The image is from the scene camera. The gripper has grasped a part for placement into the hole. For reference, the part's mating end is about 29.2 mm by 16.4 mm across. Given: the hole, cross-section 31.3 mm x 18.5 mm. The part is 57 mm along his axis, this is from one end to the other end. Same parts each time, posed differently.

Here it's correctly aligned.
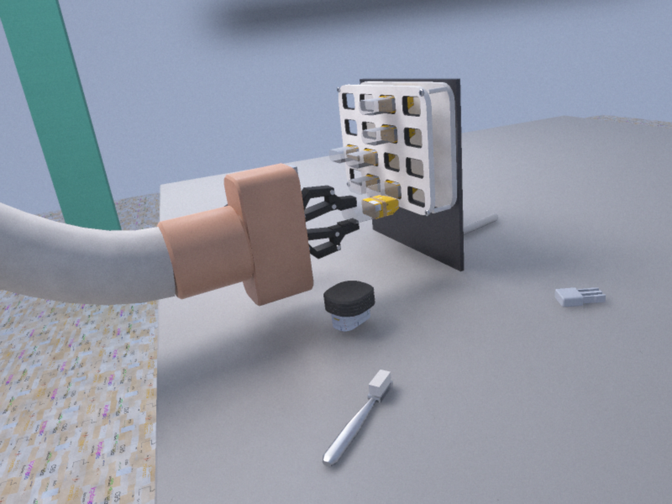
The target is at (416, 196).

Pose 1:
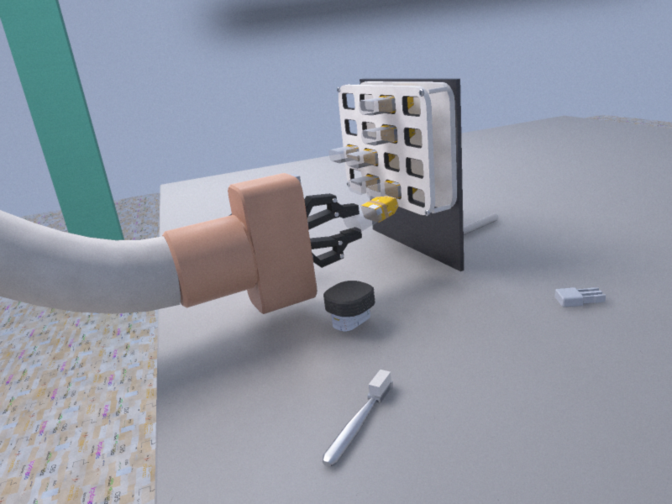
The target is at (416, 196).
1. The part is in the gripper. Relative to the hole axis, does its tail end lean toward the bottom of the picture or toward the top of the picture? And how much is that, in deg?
Down, 12°
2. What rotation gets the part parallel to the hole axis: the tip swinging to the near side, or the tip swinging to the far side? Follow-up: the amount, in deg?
Near side, 1°
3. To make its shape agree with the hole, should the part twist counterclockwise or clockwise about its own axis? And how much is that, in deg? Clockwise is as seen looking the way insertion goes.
Clockwise, 1°
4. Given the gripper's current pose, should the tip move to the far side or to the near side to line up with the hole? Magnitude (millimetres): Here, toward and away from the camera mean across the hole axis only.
Near side, 5.8 mm
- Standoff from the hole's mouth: 27.0 mm

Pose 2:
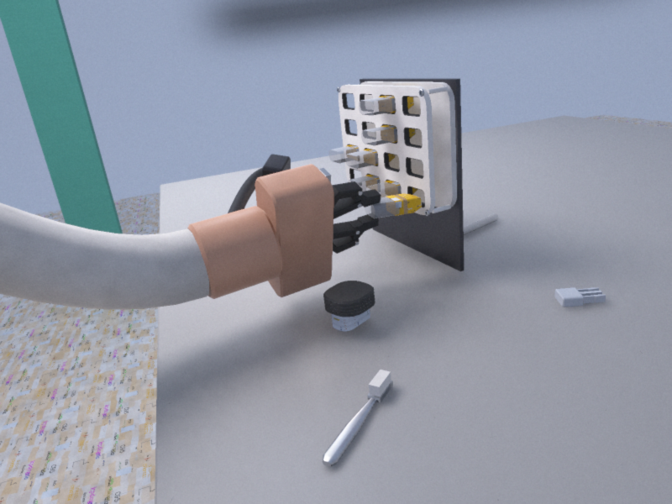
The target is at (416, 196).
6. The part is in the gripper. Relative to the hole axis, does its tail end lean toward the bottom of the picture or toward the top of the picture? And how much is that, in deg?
Up, 5°
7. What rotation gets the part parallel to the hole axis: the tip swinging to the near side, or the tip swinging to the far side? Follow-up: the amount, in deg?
Far side, 9°
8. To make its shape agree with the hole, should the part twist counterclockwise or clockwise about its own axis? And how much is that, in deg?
Clockwise, 2°
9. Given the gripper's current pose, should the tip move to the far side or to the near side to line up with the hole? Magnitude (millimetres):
Far side, 6.6 mm
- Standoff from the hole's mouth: 3.0 mm

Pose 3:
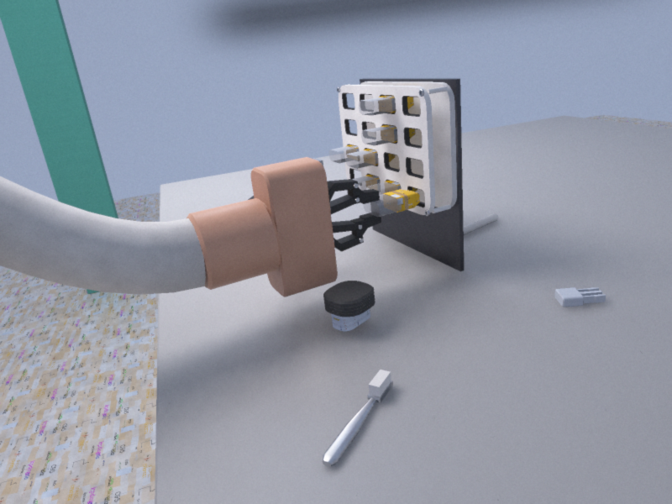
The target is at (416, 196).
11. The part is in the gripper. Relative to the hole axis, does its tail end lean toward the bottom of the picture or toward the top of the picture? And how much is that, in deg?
0°
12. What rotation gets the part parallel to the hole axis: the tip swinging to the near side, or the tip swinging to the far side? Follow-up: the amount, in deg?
0°
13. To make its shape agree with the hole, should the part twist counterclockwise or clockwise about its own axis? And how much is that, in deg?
0°
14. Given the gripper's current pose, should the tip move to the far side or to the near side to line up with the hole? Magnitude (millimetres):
Far side, 0.5 mm
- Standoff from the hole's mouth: 1.4 mm

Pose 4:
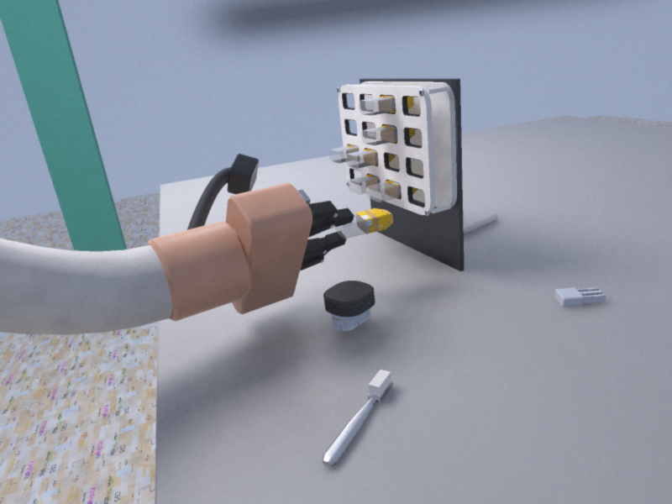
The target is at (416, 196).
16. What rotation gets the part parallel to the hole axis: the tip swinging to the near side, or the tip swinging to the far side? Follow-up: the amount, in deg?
Far side, 9°
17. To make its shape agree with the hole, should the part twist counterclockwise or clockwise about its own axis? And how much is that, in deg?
Counterclockwise, 1°
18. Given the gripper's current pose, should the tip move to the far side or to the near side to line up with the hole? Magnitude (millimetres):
Far side, 8.9 mm
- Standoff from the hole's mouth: 44.2 mm

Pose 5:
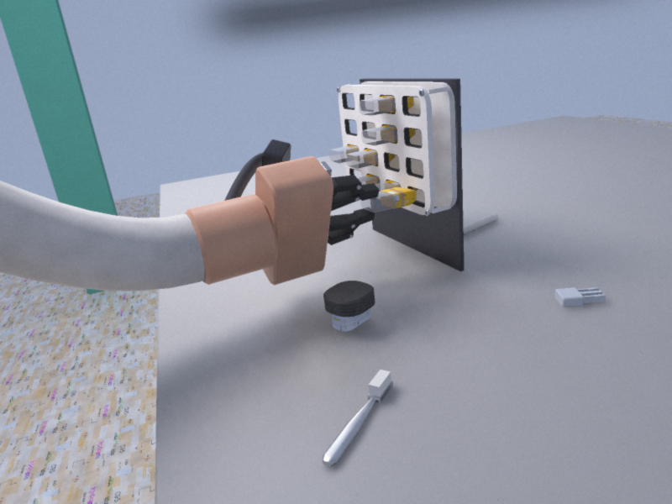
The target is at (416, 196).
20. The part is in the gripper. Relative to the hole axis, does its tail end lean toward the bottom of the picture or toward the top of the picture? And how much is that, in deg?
Up, 2°
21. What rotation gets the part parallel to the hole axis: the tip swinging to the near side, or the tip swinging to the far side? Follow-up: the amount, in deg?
Far side, 2°
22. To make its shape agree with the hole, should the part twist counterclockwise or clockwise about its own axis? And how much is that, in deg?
Clockwise, 2°
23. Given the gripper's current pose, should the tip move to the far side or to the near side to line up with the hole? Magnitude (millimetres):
Near side, 4.8 mm
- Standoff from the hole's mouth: 1.1 mm

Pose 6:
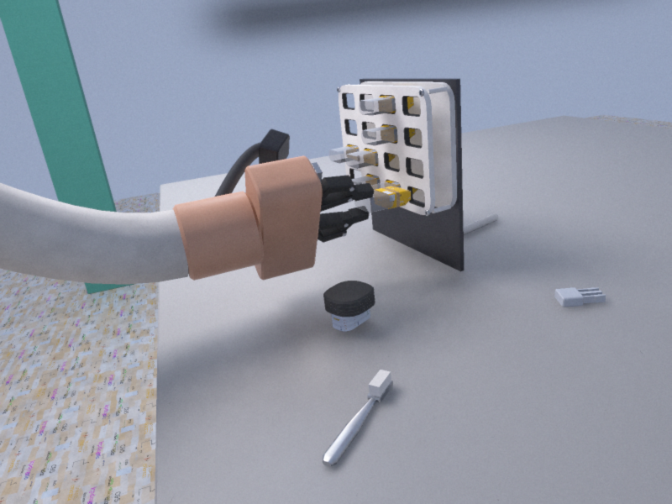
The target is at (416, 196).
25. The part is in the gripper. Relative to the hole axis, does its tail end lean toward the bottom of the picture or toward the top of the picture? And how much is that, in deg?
Up, 2°
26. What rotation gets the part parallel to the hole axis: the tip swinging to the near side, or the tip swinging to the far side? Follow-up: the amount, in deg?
Near side, 4°
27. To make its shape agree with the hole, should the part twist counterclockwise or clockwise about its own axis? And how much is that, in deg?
Counterclockwise, 2°
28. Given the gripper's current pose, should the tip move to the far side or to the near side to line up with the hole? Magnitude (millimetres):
Near side, 0.9 mm
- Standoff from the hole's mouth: 11.5 mm

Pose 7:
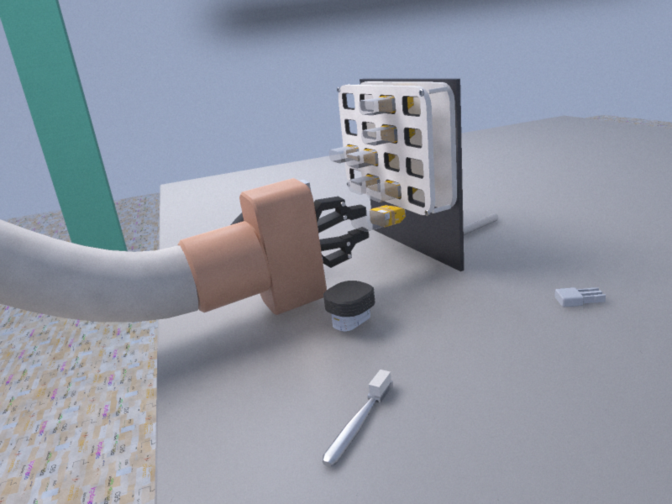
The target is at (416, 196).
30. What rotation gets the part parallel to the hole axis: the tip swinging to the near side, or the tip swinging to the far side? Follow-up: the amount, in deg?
Near side, 5°
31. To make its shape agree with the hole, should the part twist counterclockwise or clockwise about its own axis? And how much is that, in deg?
Clockwise, 3°
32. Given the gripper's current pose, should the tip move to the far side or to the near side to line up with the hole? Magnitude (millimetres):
Near side, 20.9 mm
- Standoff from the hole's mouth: 11.9 mm
